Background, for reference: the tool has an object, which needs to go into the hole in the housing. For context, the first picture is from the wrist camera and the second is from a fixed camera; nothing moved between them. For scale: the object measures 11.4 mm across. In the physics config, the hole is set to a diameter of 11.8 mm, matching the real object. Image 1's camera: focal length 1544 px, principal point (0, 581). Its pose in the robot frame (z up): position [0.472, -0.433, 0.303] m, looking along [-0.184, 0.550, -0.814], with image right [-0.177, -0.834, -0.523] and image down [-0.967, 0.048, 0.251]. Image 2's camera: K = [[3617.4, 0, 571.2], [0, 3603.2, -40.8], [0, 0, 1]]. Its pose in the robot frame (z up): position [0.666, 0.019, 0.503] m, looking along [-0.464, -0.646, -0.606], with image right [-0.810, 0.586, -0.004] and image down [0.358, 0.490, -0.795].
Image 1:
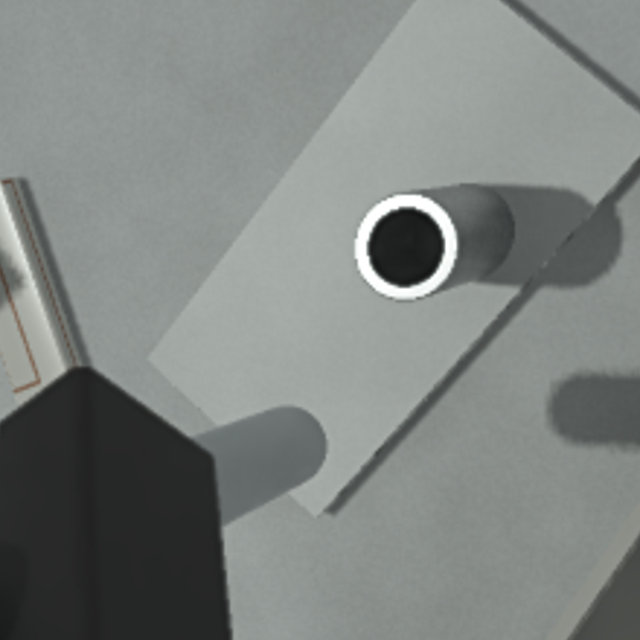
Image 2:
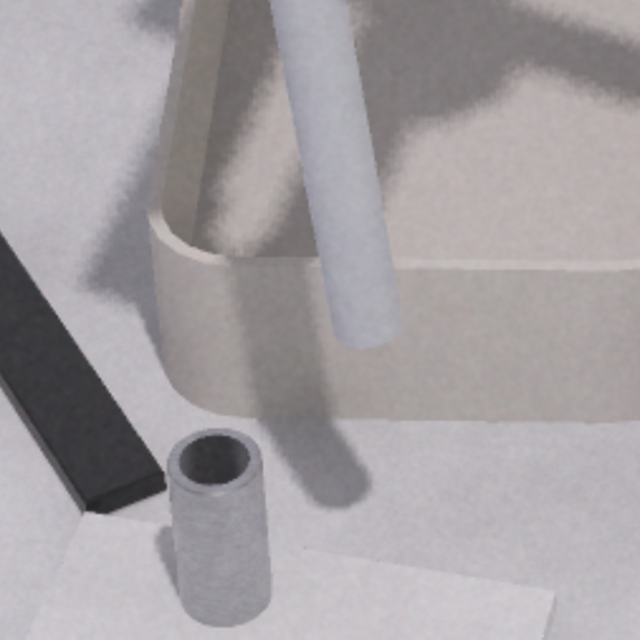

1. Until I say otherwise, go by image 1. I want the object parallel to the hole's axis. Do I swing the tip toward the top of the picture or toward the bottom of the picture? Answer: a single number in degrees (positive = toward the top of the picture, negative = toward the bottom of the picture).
+1

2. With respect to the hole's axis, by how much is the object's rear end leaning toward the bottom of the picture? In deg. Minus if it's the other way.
-1

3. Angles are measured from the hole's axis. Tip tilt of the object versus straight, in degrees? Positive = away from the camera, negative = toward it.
+7°

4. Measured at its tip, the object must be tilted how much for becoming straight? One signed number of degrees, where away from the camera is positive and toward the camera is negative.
-7°

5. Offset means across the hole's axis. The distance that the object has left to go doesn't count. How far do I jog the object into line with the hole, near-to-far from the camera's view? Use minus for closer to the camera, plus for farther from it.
-16.5 mm

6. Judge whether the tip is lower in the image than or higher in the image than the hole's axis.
lower
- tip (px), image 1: (286, 446)
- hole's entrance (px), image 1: (405, 247)
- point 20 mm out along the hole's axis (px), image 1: (359, 258)
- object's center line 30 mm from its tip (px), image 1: (221, 475)
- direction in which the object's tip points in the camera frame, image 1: [0.43, -0.20, 0.88]
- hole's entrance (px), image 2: (214, 460)
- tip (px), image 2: (368, 325)
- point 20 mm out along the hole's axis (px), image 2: (206, 372)
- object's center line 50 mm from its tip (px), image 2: (322, 76)
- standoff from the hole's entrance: 26.2 mm
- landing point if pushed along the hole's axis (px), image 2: (374, 441)
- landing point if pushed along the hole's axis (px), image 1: (350, 415)

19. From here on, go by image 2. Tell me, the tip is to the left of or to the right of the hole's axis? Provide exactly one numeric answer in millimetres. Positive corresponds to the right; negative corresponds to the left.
+26.5
